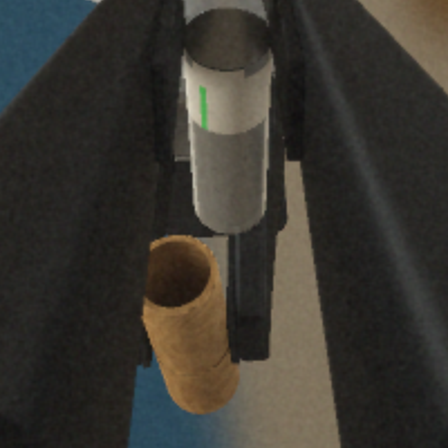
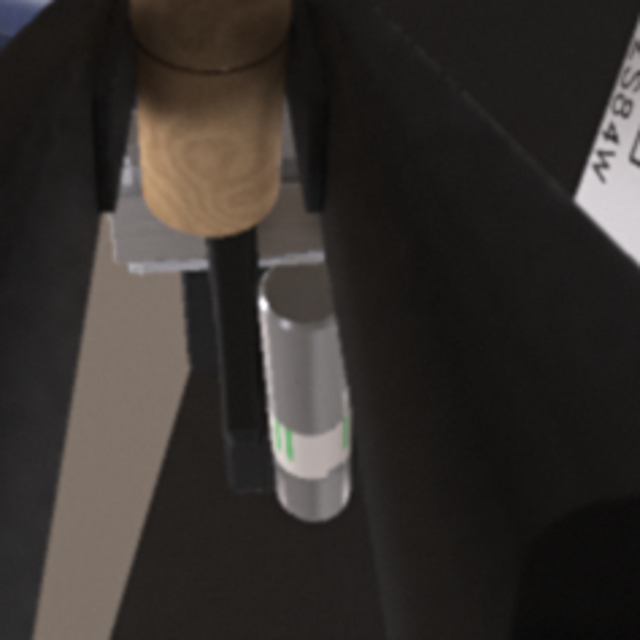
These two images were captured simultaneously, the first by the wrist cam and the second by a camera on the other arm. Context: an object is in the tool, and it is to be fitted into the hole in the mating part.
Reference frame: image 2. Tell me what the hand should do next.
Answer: Tilt the object's back end 5 degrees to the left, pivoting on its tip. Move the object 14.1 mm to the left. Then slide it straight in.
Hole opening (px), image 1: [174, 272]
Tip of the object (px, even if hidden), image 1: [230, 205]
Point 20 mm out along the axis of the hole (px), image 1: [159, 219]
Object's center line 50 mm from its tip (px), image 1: [226, 12]
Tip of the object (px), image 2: [303, 288]
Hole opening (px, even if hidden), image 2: [210, 184]
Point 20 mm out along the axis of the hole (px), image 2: [210, 275]
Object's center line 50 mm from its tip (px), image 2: [311, 457]
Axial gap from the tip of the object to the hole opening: 21.8 mm
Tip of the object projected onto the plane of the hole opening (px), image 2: [313, 190]
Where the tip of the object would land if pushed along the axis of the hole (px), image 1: [240, 265]
